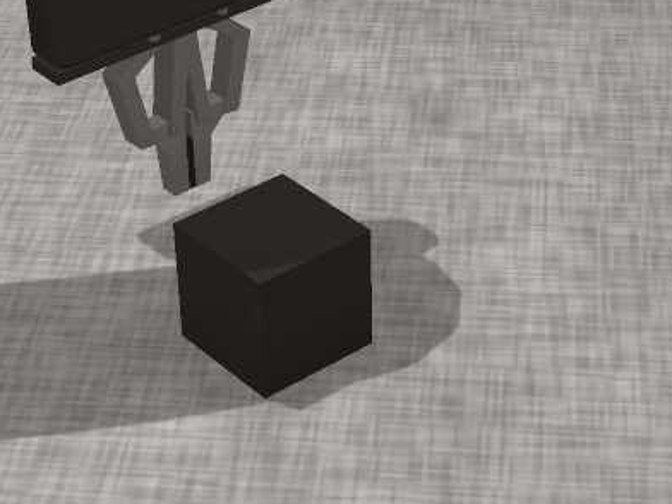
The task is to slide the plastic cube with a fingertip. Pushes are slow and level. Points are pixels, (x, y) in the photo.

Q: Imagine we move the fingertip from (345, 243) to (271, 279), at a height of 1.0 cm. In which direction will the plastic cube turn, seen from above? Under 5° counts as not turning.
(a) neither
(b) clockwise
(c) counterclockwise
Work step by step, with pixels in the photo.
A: In the photo, it goes mostly left.
The center of mass is at (274, 284). Projected to the push's height, it's at (275, 320).
The push's line passes above the center of mass.
Pushing left, above the center of mass, turns it counterclockwise.
Answer: c
